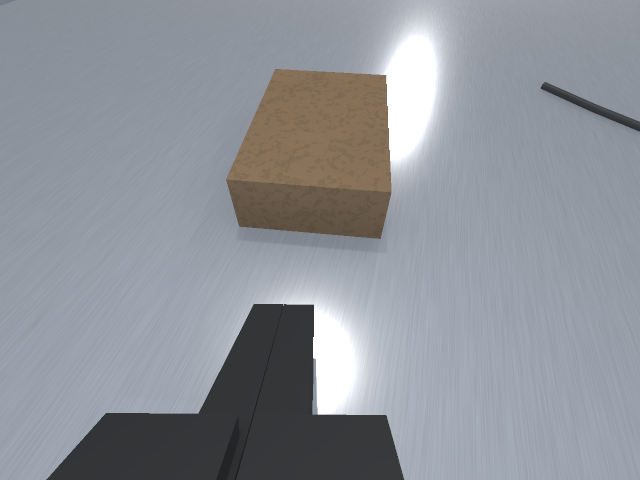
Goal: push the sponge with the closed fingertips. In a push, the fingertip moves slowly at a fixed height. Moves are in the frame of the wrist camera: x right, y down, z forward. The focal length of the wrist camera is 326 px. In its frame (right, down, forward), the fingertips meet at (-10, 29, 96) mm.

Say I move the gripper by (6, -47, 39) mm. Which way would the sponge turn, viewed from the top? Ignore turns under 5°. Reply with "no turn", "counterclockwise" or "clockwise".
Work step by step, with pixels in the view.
The push goes from (284, 339) to (309, 197).
In the view, it goes mostly up.
The center of mass is at (320, 142).
The push's line passes through the center of mass.
Pushing up, through the center of mass, slides it with almost no turn.
Answer: no turn

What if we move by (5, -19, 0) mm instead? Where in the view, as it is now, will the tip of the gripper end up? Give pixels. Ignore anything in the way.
(300, 274)
